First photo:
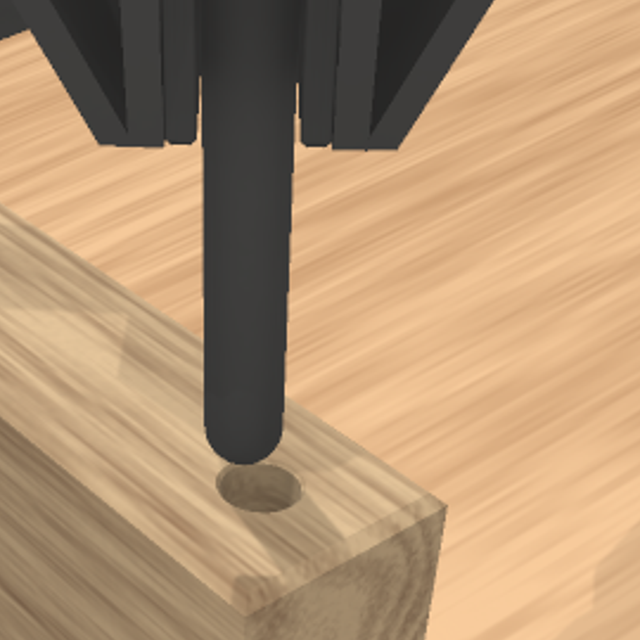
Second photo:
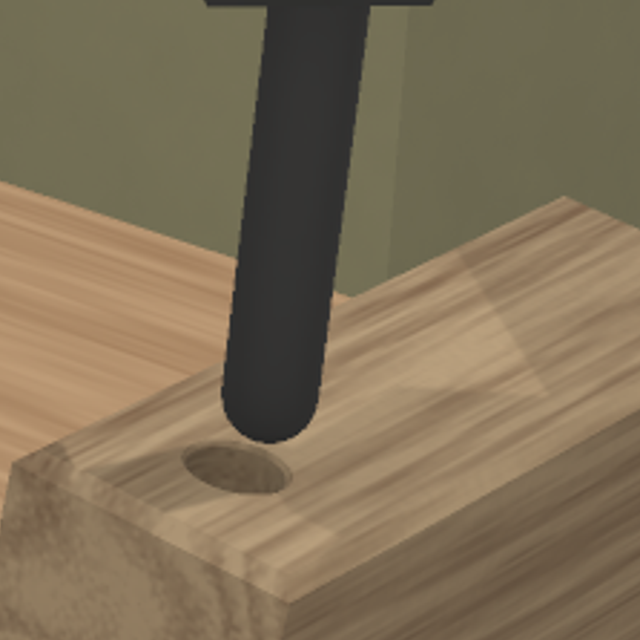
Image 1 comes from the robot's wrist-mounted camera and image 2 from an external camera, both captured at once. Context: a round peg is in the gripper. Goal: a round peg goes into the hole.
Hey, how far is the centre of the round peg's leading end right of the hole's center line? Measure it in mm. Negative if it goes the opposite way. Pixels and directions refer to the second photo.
1
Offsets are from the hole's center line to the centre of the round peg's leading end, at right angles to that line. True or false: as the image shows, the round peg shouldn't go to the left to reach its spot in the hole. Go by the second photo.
False
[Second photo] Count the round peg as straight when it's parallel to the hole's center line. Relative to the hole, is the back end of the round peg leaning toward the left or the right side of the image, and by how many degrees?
Toward the left side, 5 degrees
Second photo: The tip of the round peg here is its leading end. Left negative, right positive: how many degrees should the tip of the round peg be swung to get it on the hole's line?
-5°
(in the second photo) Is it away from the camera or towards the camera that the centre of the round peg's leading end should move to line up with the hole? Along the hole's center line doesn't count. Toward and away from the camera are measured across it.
towards
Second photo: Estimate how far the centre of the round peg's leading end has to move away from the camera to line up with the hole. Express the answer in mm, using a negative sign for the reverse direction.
-2
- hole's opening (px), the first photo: (260, 484)
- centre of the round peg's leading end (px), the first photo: (243, 454)
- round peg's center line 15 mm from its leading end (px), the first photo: (246, 264)
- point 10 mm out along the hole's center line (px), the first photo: (269, 356)
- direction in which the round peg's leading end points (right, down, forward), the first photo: [-0.01, 0.72, 0.69]
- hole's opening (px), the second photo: (237, 466)
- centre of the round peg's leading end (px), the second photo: (264, 437)
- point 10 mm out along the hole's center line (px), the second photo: (275, 297)
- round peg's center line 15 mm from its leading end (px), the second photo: (297, 175)
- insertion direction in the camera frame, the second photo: [-0.16, 0.84, 0.52]
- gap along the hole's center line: 1 mm
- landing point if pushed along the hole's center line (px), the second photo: (260, 457)
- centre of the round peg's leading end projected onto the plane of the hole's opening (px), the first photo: (242, 469)
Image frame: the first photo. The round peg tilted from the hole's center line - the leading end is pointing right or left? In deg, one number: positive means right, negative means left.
2
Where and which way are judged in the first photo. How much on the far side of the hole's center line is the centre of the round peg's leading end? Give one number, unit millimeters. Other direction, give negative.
2
